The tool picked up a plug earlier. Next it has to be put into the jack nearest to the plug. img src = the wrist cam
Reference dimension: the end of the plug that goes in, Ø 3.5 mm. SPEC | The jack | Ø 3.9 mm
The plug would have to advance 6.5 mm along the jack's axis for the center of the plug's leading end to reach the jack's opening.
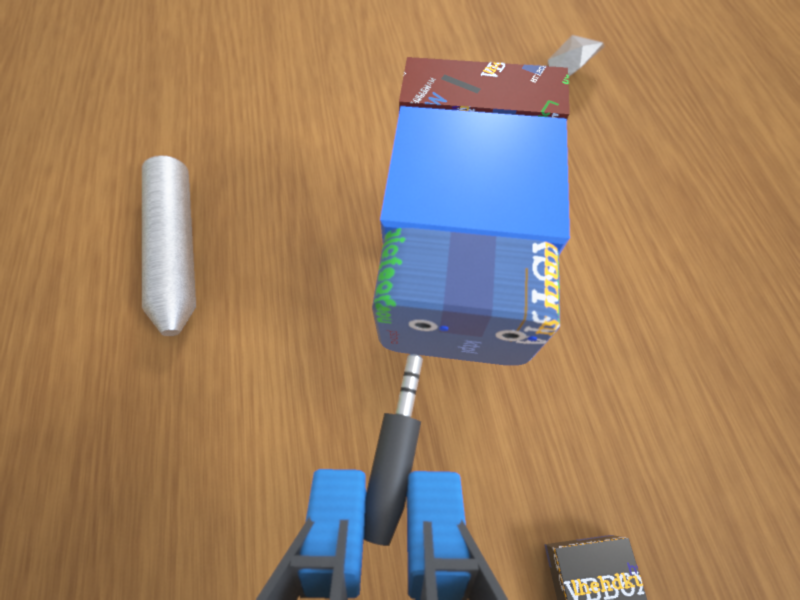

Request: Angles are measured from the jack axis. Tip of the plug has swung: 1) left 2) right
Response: 2
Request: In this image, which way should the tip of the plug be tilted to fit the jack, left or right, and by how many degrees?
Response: Left, 4.8 degrees
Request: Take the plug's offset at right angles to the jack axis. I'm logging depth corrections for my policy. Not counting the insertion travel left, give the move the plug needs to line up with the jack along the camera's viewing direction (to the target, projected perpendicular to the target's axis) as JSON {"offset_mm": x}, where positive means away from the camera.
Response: {"offset_mm": -2.5}
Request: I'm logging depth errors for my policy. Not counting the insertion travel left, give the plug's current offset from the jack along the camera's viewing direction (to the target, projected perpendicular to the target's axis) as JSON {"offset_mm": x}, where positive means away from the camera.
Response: {"offset_mm": 2.5}
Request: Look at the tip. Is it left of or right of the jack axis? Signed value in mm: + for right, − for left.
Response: -0.8
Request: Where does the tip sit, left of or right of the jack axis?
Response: left
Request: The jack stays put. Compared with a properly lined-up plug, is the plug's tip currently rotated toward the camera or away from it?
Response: The tip is rotated 3.0° toward the camera.
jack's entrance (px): (422, 325)
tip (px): (415, 355)
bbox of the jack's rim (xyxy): [414, 322, 431, 328]
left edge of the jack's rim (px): (414, 324)
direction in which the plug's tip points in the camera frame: [0.22, -0.91, 0.34]
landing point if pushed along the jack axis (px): (418, 328)
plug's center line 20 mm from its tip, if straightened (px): (404, 447)
